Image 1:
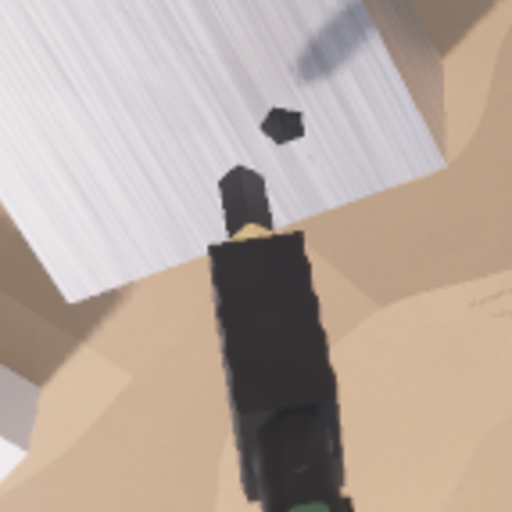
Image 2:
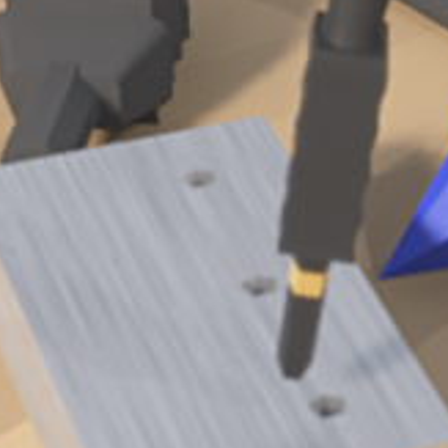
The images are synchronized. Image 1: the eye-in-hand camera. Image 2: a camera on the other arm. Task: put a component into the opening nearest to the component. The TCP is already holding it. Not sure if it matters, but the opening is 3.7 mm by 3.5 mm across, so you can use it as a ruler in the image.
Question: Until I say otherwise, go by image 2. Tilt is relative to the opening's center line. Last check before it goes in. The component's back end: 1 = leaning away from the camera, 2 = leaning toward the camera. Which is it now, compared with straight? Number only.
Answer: 1
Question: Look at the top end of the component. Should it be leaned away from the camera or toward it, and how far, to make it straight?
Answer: Toward the camera, 3.3 degrees
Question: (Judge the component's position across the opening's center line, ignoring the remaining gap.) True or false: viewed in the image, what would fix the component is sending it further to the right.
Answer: True
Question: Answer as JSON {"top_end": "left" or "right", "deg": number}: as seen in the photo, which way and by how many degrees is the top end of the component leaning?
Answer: {"top_end": "right", "deg": 9.7}
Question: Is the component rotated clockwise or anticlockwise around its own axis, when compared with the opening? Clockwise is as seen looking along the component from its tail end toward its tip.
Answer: Clockwise
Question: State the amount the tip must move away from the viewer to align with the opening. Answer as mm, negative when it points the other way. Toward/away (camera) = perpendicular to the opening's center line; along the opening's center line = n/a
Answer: 1
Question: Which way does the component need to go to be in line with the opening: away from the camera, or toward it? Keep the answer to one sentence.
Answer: It needs to go away from the camera.
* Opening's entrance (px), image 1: (283, 125)
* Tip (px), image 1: (239, 176)
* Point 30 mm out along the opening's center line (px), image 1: (262, 387)
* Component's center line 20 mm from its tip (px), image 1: (269, 330)
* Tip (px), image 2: (292, 374)
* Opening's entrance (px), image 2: (328, 406)
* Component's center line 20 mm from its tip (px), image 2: (327, 177)
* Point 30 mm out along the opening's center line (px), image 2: (324, 116)
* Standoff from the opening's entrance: 5 mm
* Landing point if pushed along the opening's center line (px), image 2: (293, 414)
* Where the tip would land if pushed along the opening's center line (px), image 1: (243, 142)
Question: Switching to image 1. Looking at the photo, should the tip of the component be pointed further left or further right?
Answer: It should be pointed further right.
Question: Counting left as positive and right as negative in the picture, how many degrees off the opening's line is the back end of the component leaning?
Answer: -8.9°
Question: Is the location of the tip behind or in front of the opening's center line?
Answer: Behind
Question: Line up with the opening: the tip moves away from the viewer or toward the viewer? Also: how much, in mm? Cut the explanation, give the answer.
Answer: Toward, 2 mm
